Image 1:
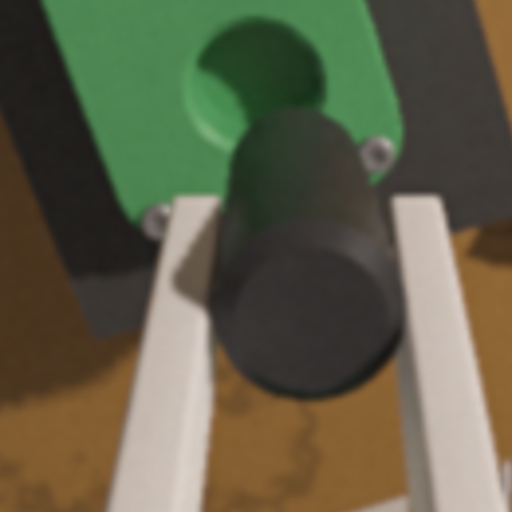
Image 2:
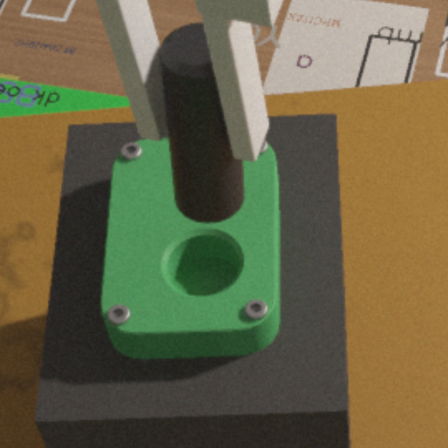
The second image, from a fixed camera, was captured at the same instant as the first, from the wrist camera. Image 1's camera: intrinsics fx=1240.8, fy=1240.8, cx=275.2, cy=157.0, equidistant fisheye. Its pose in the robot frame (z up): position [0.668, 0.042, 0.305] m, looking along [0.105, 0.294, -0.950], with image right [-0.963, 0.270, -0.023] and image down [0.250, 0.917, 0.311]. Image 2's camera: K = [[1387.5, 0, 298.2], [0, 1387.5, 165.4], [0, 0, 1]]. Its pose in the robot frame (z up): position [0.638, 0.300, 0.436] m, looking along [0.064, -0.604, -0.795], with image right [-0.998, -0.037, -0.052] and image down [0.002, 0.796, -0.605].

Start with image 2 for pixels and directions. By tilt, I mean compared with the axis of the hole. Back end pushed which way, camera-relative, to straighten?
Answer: Toward the camera.

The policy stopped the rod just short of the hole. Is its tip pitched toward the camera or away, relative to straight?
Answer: Its tip is pitched toward the camera.

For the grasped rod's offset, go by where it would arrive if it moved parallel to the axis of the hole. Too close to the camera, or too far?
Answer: Too close.

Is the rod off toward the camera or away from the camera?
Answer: toward the camera
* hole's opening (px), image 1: (254, 87)
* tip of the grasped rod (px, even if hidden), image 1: (295, 170)
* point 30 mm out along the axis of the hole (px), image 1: (246, 143)
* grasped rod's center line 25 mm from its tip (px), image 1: (301, 224)
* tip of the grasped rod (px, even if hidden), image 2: (209, 201)
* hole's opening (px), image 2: (202, 262)
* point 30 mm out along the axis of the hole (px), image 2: (190, 199)
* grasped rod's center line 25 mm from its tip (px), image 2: (205, 135)
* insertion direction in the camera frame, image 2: [0.05, 0.60, 0.79]
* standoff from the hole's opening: 34.7 mm
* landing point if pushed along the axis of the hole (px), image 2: (222, 274)
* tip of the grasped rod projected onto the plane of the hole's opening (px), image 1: (297, 101)
